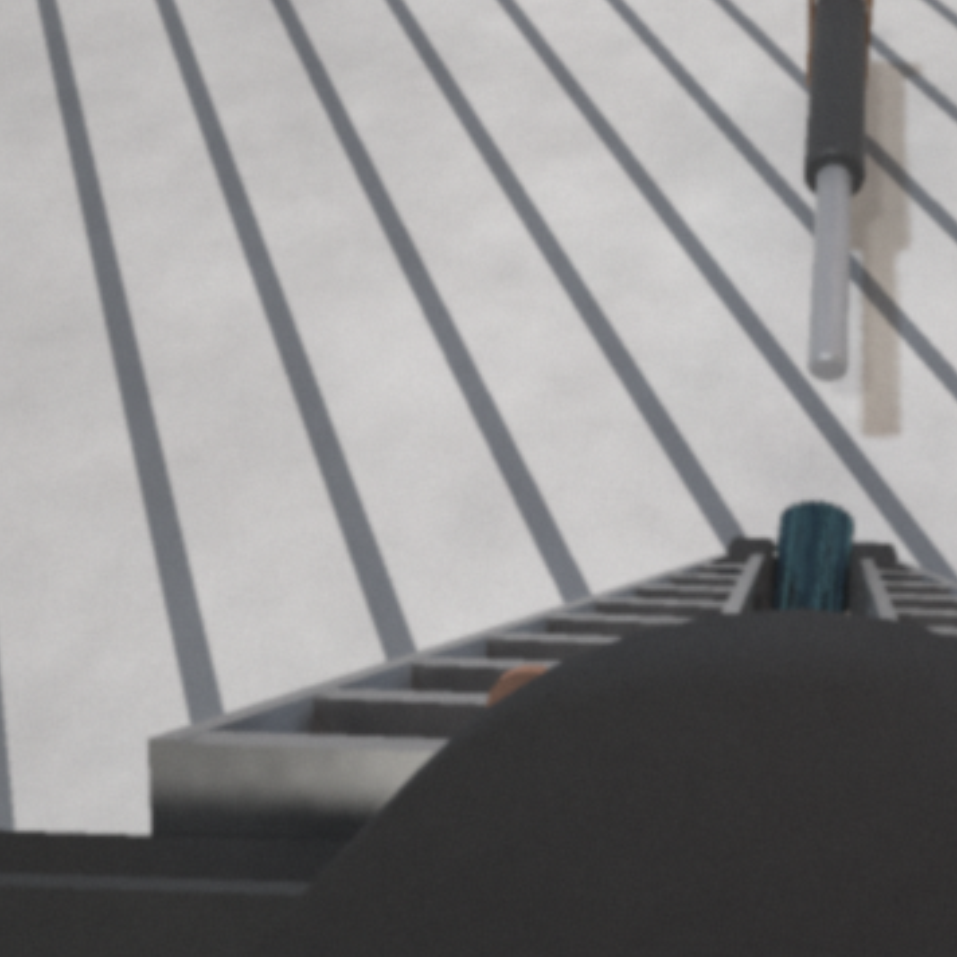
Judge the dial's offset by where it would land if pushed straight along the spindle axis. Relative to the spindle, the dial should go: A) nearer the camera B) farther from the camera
A

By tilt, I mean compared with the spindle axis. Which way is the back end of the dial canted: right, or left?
It's canted left.
